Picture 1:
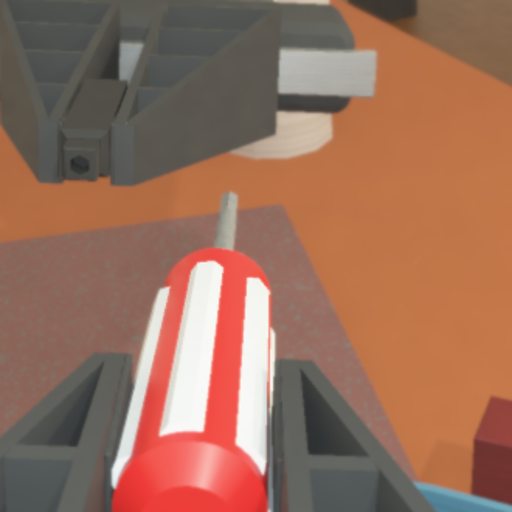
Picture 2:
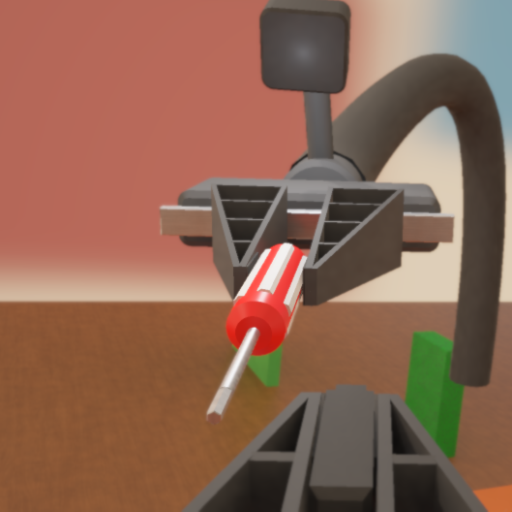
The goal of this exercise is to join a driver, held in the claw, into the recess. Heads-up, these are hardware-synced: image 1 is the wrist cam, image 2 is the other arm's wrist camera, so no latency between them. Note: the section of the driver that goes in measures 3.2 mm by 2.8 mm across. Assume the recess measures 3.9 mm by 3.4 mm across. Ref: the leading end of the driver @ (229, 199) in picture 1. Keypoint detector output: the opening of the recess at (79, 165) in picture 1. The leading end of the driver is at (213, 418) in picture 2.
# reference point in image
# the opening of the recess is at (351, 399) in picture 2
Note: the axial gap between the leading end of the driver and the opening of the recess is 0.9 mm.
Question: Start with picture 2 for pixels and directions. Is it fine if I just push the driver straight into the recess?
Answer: No. Swing the driver's tail end 4 deg away from the camera, pivoting on its tip. Roll it 2 deg clockwise, as seen from its tail end. Shift the driver 25 mm right and 12 mm towards the camera. Then guide it straight in.
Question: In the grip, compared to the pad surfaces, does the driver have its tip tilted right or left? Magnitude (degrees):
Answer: Left, 1 deg
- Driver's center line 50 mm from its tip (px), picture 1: (215, 314)
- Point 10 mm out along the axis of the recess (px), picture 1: (70, 185)
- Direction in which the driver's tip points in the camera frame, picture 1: [0.01, -0.29, 0.96]
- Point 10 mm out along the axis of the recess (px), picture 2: (353, 378)
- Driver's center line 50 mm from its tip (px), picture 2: (259, 320)
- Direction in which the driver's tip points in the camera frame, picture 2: [-0.01, 0.29, -0.96]
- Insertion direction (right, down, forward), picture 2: [0.01, 0.22, -0.98]
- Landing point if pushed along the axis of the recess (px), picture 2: (212, 420)
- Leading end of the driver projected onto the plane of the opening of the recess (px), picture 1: (229, 197)
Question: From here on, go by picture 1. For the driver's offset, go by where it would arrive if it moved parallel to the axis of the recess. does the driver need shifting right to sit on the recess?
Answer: no
